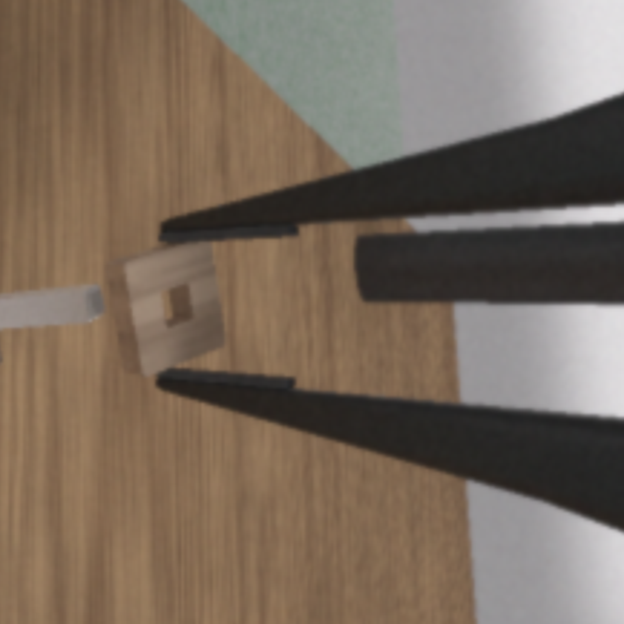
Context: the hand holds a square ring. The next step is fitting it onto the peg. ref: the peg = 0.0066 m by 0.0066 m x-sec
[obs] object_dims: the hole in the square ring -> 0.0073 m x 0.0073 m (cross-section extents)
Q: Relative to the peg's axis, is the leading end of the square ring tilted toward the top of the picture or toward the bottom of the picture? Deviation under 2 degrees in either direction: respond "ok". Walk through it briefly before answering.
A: Leading end at (156, 304)
10 mm back along its center line: (196, 306)
If it were straight, that would be at (207, 300)
The difference has a component of 5.5 px toward the bottom of the picture
At about 5.34 px/mm, that's 5.5 / 5.34 = 1.0 mm
Its rear end leans asin(1.0 / 10) = 6° that way, so its leading end points toward the top of the picture
Answer: Up
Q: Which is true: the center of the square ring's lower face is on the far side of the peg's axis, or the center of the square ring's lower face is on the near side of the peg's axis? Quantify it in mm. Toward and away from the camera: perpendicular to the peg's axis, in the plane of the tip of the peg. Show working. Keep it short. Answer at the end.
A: Leading end at (156, 304), peg at (97, 302)
Gap along the axis ≈ 10.6 mm
Pushed straight on, it lands at (106, 308)
Its miss has a component of 8.4 px to the far side
Scale that way ≈ 2.37 px/mm
Offset = 8.4 / 2.37 = 3.5 mm
Answer: Far side, 3.5 mm
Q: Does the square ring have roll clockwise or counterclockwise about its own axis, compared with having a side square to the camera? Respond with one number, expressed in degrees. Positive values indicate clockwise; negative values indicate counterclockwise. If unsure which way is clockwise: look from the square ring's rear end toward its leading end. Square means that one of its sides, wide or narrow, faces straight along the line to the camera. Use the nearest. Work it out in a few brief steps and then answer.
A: Across its leading end, its midline runs from (147, 249) to (165, 358)
Square to the camera, that would run from (160, 248) to (152, 360)
So it's rolled about 17° counterclockwise
Answer: -17
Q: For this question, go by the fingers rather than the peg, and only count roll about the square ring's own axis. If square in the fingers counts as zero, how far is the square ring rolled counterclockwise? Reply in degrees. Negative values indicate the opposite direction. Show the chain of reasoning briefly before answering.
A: Across its leading end, its midline runs from (147, 249) to (165, 358)
Square in the fingers, that would run from (159, 247) to (153, 360)
So it's rolled about 16° counterclockwise
Answer: 16
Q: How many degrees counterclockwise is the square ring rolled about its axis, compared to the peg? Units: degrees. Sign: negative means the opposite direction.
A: -1
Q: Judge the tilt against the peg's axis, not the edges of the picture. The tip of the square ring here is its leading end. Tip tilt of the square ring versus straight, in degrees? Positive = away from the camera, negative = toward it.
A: +21°
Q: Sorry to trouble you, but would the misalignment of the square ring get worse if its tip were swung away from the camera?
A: Yes
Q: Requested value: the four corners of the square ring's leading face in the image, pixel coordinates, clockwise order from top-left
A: (103, 262), (188, 236), (204, 342), (122, 374)
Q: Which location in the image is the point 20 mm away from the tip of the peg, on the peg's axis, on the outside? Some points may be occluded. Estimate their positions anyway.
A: (196, 293)
